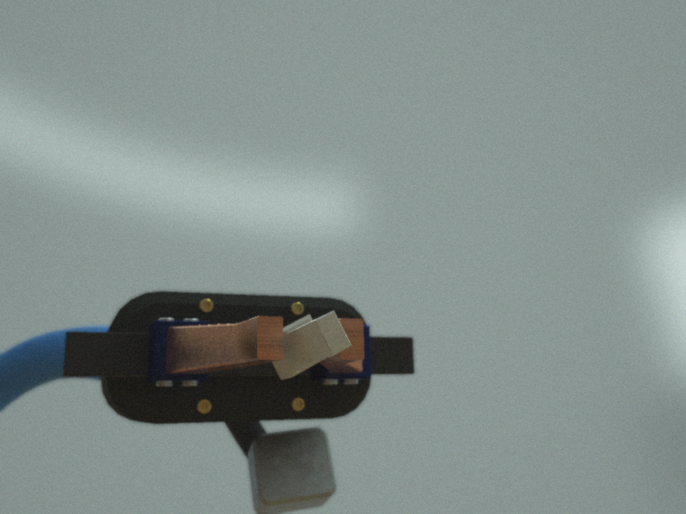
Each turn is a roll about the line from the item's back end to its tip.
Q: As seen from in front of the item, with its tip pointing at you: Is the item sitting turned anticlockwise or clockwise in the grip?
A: anticlockwise
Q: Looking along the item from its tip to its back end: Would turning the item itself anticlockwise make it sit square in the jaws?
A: no
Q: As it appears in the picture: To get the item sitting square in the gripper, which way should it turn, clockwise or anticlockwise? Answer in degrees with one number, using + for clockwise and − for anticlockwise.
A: 27
